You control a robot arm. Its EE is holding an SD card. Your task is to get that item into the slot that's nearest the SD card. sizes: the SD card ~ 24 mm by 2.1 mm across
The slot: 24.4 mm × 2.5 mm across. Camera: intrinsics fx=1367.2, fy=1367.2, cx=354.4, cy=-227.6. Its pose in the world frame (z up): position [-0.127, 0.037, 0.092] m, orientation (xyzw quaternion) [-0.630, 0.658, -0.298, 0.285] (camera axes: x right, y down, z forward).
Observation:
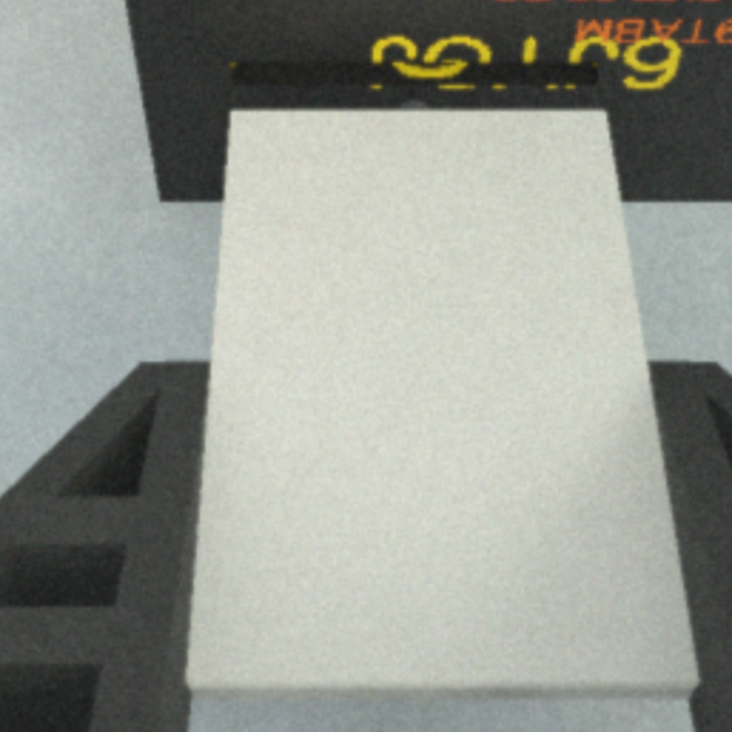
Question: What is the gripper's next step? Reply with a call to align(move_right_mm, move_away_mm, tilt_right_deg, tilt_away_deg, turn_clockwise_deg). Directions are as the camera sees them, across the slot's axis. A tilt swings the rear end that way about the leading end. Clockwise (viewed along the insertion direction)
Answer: align(-0.1, -0.1, 0, 0, 0)
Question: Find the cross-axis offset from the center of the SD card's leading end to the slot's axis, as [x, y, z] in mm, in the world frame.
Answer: [0.0, 0.1, 0.1]
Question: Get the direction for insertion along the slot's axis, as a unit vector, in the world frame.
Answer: [1.00, -0.04, 0.00]
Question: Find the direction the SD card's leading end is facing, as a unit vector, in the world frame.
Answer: [1.00, -0.04, 0.00]
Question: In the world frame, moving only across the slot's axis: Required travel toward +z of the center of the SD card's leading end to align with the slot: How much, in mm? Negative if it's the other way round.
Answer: 0.1
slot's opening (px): [415, 73]
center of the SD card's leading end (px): [417, 117]
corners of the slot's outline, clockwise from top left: [230, 61], [600, 61], [596, 84], [232, 84]
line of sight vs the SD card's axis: 55.4 degrees
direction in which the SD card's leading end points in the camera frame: [0.00, -0.66, 0.75]
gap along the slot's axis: 3.4 mm
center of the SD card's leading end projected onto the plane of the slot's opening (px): [416, 74]
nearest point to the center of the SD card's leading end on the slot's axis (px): [416, 116]
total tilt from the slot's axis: 0.0 degrees
